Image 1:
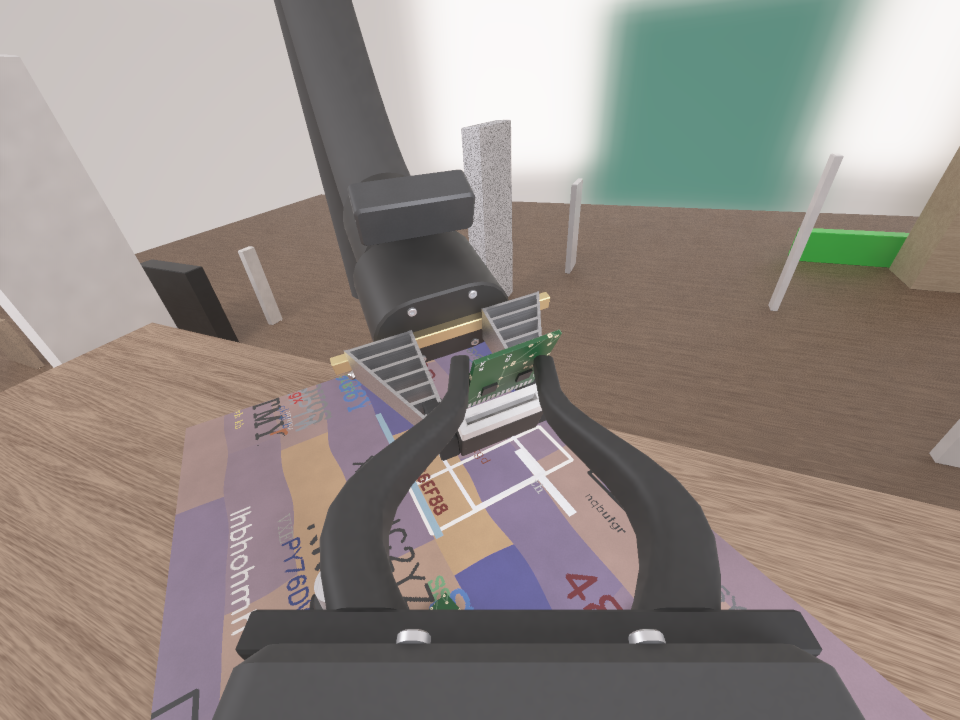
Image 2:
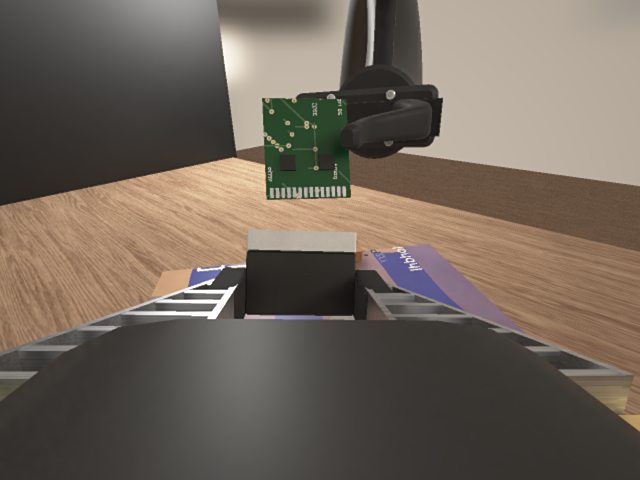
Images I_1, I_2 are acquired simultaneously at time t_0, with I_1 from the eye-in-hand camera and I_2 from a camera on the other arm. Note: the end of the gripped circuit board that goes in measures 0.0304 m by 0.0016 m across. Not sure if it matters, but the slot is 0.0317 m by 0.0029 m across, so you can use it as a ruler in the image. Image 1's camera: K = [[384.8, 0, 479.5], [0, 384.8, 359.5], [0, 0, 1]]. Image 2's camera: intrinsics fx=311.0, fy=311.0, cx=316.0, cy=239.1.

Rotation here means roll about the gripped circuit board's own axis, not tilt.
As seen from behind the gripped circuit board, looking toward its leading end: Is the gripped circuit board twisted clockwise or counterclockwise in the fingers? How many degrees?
25.8° counterclockwise
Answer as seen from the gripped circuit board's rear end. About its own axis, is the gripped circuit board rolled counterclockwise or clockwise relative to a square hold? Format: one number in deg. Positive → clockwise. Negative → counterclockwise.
-25.8
